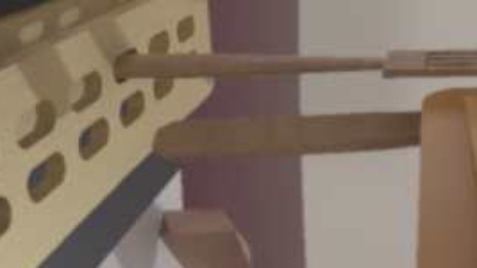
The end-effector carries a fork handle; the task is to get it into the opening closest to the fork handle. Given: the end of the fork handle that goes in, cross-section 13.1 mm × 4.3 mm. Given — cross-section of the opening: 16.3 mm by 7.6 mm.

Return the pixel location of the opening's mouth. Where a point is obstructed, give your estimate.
[94, 138]

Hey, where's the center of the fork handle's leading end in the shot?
[155, 140]

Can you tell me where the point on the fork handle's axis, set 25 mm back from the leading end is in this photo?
[260, 136]

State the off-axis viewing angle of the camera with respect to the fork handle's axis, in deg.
74.9

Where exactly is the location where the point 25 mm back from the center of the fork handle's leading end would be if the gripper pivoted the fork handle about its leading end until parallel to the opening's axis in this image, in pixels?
[257, 142]

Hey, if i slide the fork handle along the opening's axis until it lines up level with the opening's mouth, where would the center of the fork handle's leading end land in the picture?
[93, 137]

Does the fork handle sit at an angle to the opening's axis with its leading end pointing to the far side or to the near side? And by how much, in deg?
9.1 degrees to the near side

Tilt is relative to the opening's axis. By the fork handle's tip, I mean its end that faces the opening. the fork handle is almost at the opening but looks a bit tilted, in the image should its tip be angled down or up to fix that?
its tip should be angled up.

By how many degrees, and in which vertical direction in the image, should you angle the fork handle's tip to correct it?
3.2° up
